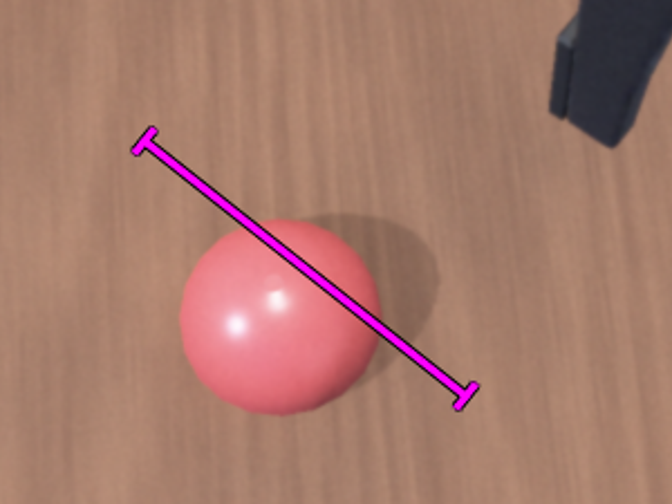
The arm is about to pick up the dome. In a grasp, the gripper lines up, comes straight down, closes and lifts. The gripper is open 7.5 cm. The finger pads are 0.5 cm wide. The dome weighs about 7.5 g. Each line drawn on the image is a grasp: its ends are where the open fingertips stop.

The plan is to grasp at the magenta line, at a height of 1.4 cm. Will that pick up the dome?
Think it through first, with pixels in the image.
Open fingertips: (144, 141) and (465, 396)
Way in: clear.
The fingers overlap it by 0.3 cm from their tips.
They meet a corner or a slope.
That's too steep for friction to hold.
Answer: No.
